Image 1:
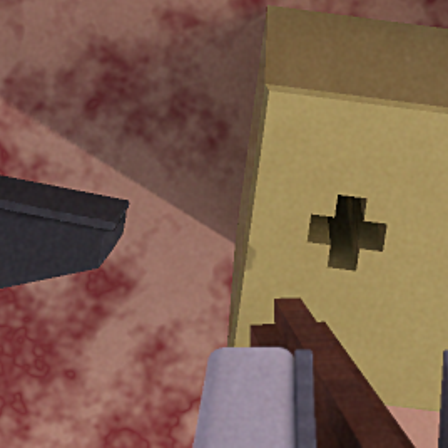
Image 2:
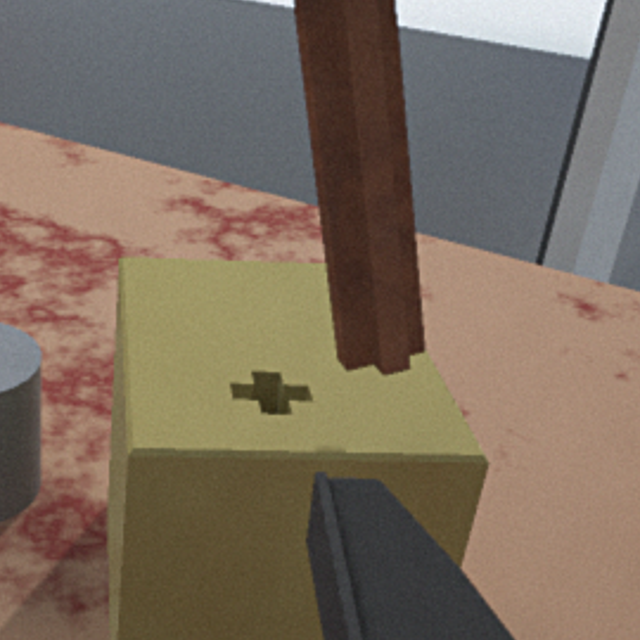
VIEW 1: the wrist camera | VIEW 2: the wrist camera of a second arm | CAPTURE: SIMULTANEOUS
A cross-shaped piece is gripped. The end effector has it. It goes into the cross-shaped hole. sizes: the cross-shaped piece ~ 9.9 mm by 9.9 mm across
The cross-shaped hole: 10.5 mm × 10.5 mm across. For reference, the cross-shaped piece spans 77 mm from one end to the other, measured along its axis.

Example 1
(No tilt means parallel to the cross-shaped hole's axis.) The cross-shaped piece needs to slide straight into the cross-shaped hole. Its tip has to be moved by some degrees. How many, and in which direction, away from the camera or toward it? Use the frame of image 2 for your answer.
2 degrees, away from the camera.
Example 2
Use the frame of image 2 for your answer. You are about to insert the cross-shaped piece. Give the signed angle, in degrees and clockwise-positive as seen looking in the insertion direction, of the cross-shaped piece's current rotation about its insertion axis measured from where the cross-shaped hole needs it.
-8°
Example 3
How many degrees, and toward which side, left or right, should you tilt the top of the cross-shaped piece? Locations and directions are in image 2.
15 degrees, right
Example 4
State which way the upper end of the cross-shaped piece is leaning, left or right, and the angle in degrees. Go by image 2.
Left, 15 degrees
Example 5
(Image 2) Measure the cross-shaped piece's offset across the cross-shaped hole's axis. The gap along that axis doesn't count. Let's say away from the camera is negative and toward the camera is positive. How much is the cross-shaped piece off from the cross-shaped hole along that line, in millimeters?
+3.5 mm
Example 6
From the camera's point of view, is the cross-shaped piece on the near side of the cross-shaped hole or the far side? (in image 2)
The near side.
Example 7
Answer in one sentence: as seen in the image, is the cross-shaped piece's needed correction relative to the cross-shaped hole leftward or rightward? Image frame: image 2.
Its needed correction is leftward.
